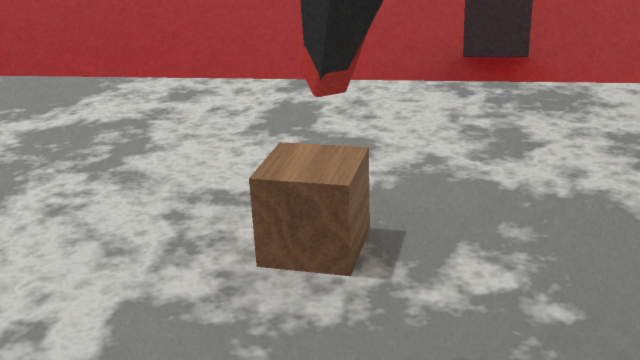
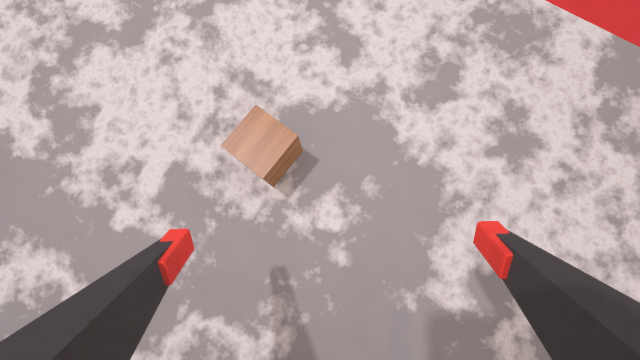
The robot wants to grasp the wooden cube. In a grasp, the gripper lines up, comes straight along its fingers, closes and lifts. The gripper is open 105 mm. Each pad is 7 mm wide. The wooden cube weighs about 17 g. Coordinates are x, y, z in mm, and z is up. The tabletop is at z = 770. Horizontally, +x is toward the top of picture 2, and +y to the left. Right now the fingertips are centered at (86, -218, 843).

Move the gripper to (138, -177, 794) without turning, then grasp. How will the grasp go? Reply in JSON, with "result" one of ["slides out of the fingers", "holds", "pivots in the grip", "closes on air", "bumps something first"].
{"result": "holds"}
